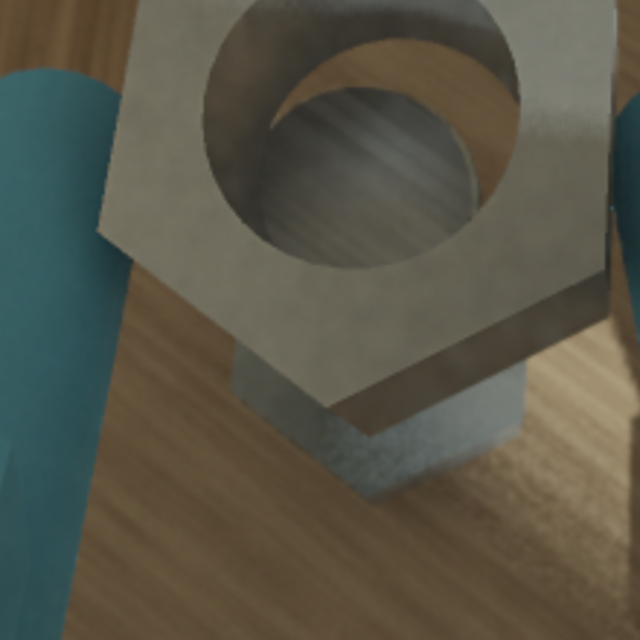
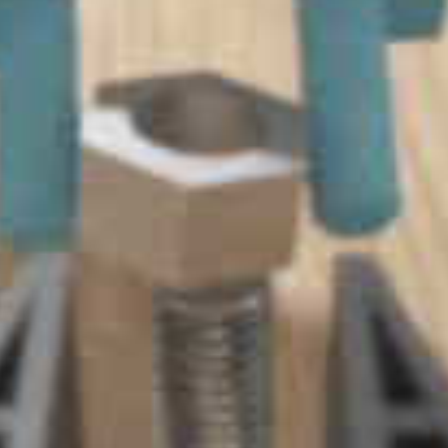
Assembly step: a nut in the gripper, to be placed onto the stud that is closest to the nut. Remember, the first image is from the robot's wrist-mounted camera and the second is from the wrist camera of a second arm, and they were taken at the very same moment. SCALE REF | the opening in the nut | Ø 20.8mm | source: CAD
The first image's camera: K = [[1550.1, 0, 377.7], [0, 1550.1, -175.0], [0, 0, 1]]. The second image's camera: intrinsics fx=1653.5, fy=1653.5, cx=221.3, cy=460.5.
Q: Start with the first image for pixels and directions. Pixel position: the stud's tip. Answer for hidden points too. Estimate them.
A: (358, 196)

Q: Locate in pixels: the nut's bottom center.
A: (395, 172)

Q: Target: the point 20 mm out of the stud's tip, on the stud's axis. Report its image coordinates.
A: (342, 125)

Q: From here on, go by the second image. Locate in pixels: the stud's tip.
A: (211, 275)

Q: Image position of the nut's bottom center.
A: (189, 225)

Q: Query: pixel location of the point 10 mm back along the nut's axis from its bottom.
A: (195, 166)

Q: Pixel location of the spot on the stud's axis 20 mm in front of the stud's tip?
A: (210, 158)

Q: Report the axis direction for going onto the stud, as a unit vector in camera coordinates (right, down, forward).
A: [0.01, 0.78, 0.62]

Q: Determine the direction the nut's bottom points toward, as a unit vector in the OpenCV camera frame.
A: [-0.10, 0.78, 0.62]

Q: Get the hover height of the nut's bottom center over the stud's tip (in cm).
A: 0.87

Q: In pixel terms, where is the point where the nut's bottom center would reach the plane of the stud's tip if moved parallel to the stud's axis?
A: (190, 274)

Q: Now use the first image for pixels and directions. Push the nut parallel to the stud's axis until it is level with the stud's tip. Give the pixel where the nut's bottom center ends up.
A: (399, 200)

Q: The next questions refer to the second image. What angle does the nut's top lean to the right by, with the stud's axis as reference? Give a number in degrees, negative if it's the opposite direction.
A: 6

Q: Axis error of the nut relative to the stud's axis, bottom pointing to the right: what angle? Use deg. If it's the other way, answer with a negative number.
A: -6

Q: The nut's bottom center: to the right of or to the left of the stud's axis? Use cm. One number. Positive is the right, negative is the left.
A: -0.32

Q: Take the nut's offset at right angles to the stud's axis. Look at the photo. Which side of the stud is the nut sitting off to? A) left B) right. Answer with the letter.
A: A

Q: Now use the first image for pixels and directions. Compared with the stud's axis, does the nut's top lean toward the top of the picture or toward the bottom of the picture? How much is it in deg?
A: 0°
